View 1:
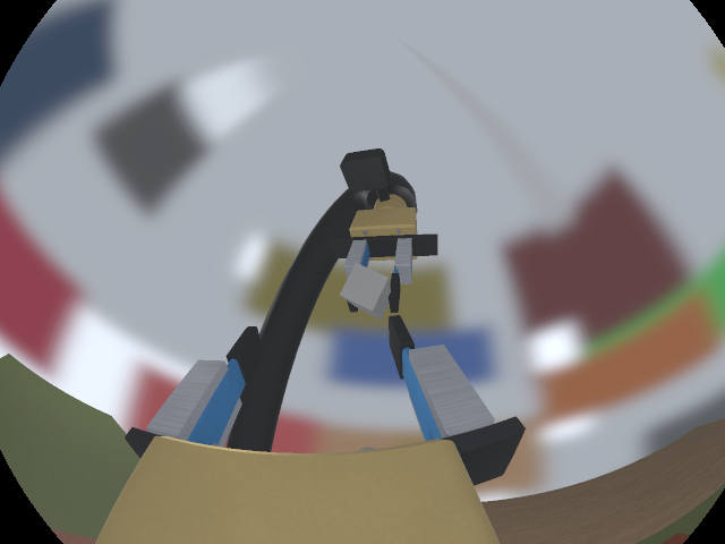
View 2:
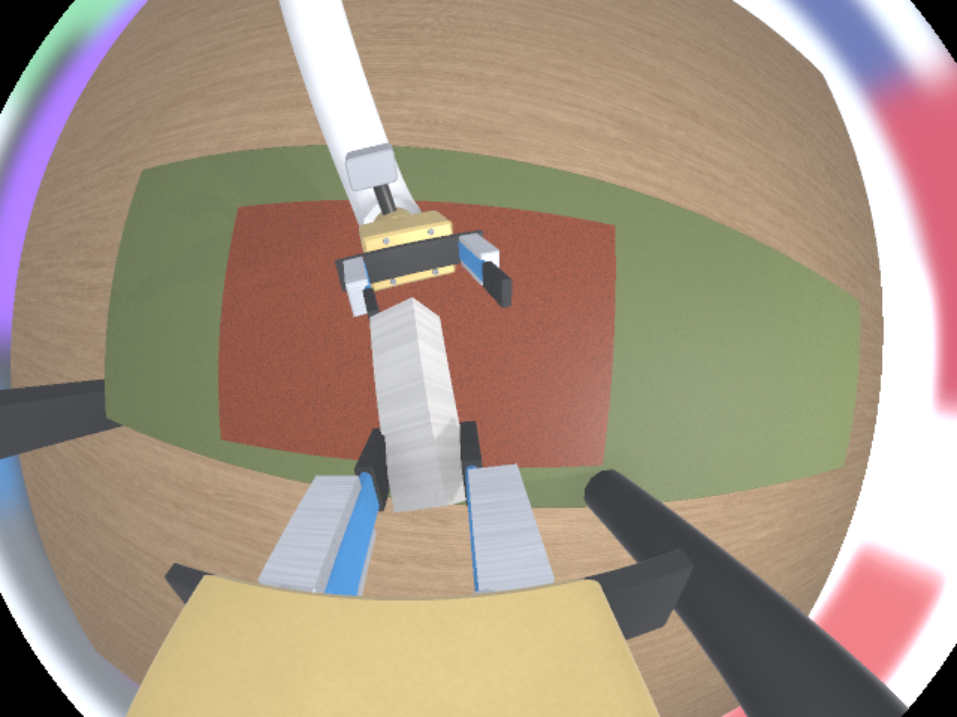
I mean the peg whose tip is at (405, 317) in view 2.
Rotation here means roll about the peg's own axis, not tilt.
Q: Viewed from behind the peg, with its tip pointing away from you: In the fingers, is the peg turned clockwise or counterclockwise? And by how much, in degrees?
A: Counterclockwise, 24°
